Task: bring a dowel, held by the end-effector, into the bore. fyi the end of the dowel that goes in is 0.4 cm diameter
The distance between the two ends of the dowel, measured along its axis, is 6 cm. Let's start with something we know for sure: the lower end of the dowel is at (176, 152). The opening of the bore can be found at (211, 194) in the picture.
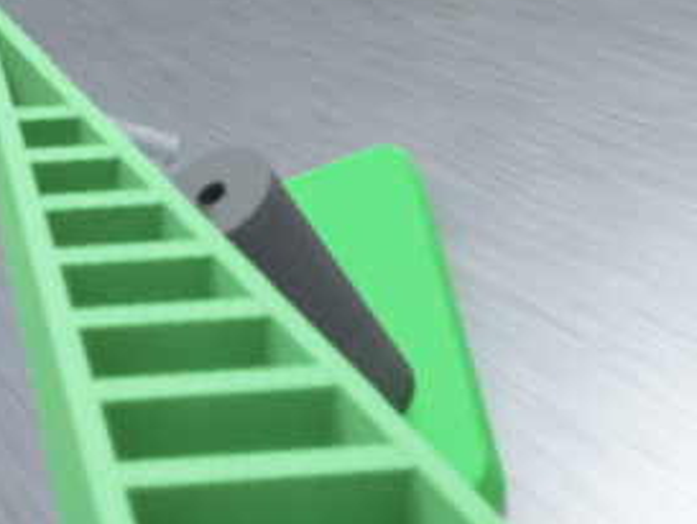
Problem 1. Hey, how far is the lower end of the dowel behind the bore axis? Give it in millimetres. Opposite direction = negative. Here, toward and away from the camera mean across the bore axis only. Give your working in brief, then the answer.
Leading end at (176, 152), bore at (211, 194)
Gap along the axis ≈ 8.8 mm
Pushed straight in, it lands at (208, 195)
Its miss has a component of 0.7 px away from the viewer
Scale that way ≈ 4.47 px/mm
Offset = 0.7 / 4.47 = 0.2 mm
So: 0.2

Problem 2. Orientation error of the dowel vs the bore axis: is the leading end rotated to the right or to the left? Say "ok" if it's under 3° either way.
Right
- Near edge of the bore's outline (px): (217, 202)
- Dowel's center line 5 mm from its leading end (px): (142, 142)
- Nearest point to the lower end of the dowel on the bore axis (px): (179, 151)
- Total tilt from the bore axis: 34°
